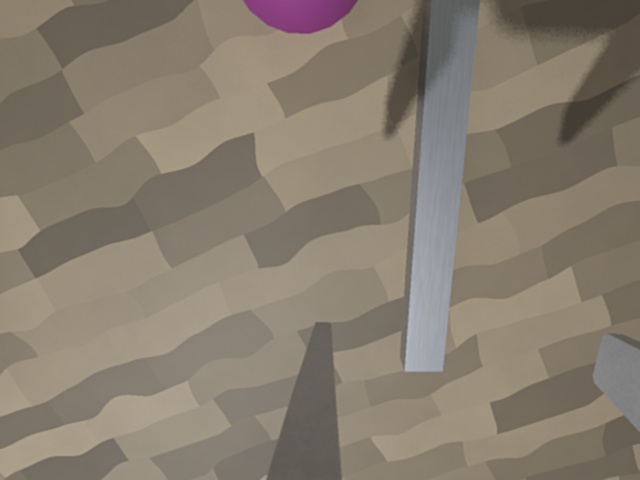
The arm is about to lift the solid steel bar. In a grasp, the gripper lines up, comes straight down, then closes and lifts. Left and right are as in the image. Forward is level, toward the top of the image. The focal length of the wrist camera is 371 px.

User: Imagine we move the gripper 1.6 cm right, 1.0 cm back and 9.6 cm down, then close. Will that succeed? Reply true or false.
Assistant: true

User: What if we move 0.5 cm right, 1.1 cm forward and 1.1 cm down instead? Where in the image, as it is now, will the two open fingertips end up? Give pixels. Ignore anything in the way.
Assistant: (345, 295) and (595, 305)

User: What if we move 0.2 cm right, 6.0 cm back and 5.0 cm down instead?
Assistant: (332, 404) and (502, 411)

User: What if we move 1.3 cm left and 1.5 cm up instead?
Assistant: (281, 375) and (588, 387)

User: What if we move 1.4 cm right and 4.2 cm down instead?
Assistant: (363, 292) and (559, 300)

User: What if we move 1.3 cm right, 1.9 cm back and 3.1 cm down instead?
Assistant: (360, 347) and (565, 355)

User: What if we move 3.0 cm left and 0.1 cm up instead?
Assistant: (229, 346) and (498, 357)

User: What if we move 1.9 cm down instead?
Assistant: (329, 316) and (557, 325)
